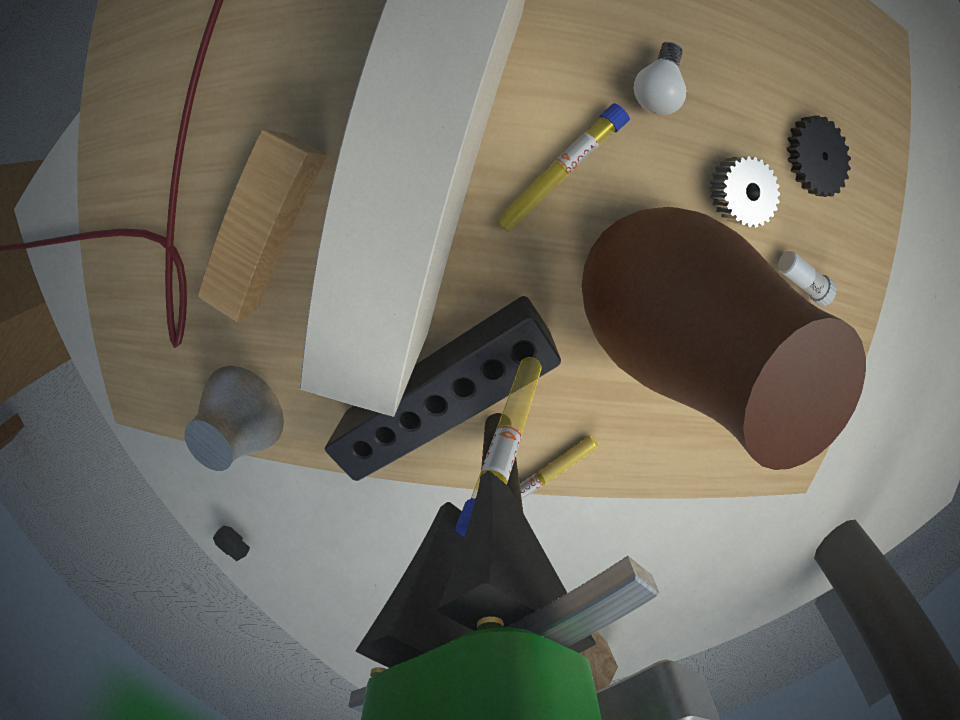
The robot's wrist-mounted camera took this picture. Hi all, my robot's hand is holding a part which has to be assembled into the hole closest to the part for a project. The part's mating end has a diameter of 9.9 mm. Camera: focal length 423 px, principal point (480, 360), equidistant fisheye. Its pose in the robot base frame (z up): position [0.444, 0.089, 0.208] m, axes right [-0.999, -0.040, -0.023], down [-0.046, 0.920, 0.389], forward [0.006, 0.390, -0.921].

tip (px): (531, 364)
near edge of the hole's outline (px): (521, 342)
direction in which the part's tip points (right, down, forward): [0.29, -0.59, 0.75]
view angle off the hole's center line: 22°
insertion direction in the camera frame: [0.02, -0.39, 0.92]
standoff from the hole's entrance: 7.7 mm
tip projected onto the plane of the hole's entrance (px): (529, 358)

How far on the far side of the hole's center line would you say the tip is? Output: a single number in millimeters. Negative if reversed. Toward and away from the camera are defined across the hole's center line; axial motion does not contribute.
3.7

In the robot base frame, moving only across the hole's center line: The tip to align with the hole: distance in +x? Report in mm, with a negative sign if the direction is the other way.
3.3

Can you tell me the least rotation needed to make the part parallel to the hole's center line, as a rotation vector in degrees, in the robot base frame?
[16, -15, 0]

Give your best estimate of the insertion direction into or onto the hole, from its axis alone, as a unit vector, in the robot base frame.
[0.00, 0.00, -1.00]

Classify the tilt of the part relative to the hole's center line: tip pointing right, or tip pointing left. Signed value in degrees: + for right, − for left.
18

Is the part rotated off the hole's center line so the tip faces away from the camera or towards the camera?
towards
